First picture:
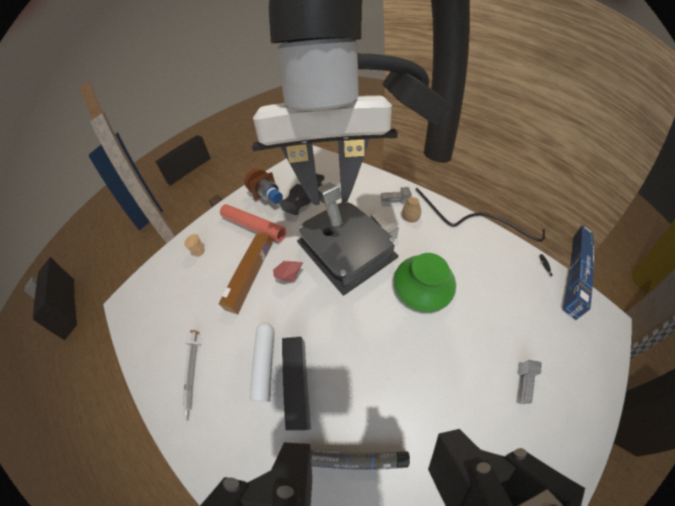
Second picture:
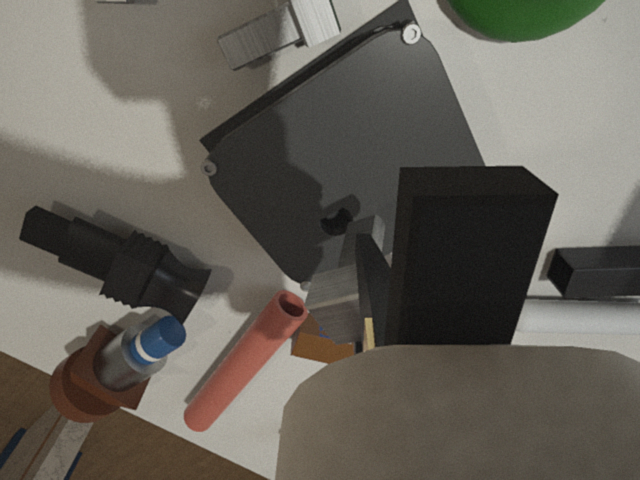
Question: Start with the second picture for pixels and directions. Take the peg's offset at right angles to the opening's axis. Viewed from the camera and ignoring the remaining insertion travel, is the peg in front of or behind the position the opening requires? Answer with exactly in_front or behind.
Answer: in_front
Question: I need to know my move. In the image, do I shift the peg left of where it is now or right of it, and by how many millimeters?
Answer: Left of it, 11.6 mm
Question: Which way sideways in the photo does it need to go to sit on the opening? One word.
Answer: left
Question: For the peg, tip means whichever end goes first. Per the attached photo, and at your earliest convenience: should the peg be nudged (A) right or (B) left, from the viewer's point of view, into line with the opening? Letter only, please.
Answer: B
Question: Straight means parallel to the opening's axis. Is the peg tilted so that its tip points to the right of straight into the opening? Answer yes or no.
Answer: yes
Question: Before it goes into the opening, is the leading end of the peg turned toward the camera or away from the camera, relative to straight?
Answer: toward
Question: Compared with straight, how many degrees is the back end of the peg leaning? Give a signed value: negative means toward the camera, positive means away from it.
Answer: +7°
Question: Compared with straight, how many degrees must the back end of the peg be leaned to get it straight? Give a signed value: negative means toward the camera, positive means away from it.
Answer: -7°
